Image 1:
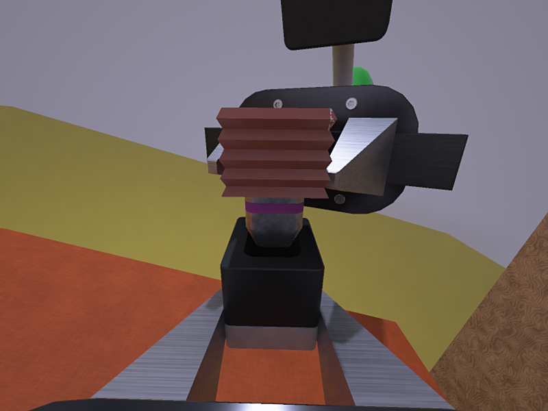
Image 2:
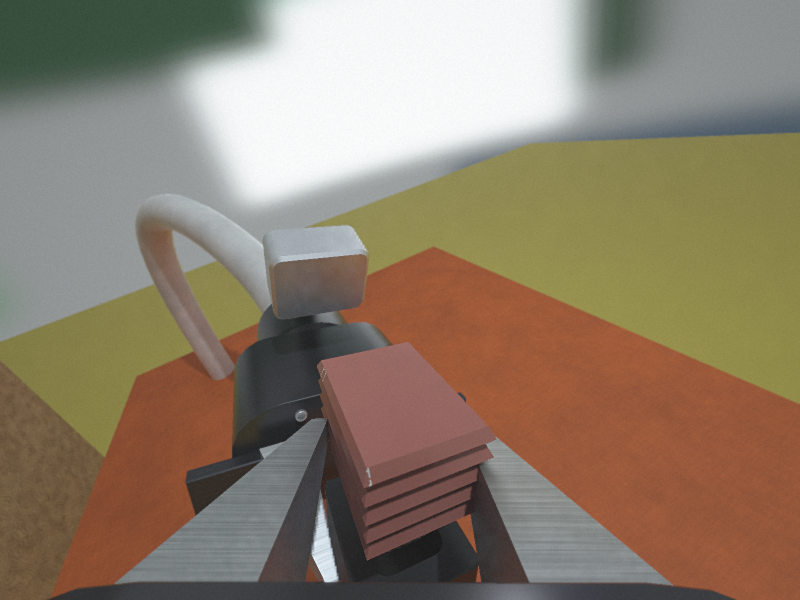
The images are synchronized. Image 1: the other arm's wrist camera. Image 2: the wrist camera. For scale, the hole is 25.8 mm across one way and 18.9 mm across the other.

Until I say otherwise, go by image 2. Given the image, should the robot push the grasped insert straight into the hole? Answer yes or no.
Yes. It's lined up and straight, so slide it straight in.
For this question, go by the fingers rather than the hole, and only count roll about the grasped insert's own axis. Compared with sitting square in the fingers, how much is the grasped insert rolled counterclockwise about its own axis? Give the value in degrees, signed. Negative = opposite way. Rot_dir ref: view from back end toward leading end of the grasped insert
23
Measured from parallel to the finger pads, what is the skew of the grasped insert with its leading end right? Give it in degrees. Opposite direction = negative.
0
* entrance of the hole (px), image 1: (272, 237)
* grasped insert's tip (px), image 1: (273, 235)
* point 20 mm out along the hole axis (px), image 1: (273, 184)
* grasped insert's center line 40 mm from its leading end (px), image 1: (275, 118)
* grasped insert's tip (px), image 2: (392, 516)
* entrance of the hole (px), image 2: (393, 517)
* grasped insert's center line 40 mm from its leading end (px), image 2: (392, 396)
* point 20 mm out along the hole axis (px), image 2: (394, 463)
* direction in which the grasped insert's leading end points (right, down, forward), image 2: [0.00, 0.93, 0.37]
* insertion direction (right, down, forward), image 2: [0.00, 0.93, 0.37]
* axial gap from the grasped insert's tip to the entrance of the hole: 0.9 mm
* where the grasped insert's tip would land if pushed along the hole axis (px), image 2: (392, 518)
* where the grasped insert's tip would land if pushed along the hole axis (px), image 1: (273, 237)
